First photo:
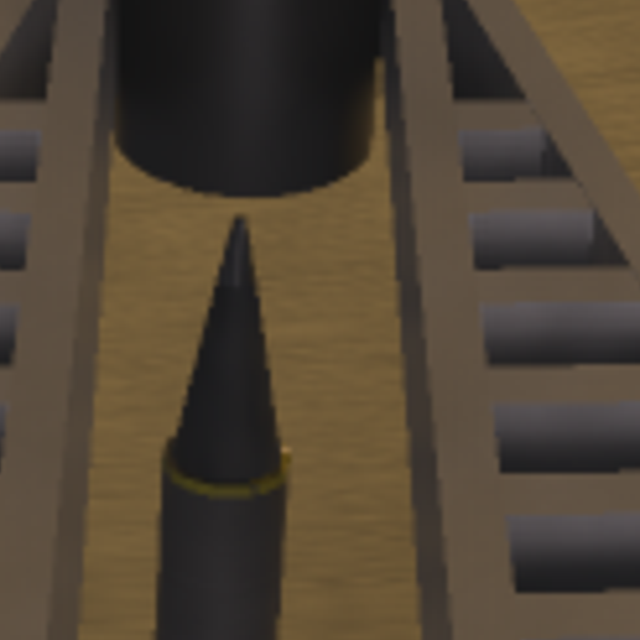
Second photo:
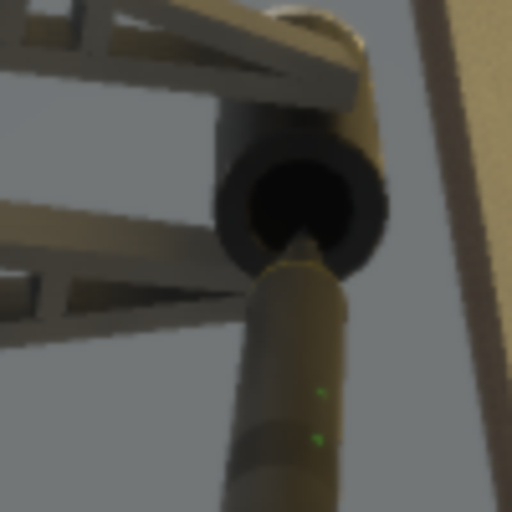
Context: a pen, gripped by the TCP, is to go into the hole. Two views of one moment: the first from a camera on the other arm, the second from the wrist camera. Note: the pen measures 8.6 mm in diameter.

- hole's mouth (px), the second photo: (301, 211)
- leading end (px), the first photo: (240, 217)
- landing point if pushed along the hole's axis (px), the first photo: (243, 140)
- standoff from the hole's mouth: 5.6 mm
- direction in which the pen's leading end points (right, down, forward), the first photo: [0.05, -0.97, -0.25]
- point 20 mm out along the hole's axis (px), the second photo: (304, 291)
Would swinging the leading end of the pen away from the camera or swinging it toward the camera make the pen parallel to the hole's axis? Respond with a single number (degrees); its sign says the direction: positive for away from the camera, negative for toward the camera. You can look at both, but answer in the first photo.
-2.8
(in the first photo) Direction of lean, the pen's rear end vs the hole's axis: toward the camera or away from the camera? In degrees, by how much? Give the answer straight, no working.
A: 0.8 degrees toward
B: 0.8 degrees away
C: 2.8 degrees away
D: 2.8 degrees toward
D
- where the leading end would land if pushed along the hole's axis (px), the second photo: (302, 211)
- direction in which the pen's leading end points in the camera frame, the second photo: [0.04, -0.43, 0.90]
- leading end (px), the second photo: (303, 232)
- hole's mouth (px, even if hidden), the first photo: (242, 141)
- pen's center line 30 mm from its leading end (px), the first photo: (218, 603)
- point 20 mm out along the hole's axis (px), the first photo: (230, 406)
